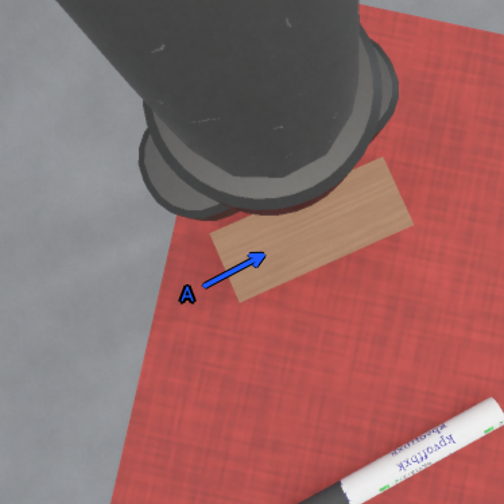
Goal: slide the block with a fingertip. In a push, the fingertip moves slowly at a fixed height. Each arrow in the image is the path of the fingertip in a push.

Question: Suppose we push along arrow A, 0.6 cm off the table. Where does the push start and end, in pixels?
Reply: From (204, 285) to (262, 255)

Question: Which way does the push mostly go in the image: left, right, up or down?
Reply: right

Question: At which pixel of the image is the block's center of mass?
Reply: (310, 229)

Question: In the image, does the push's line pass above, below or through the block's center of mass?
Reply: Through it

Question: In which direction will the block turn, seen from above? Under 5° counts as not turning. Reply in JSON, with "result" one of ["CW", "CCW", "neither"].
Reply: {"result": "neither"}
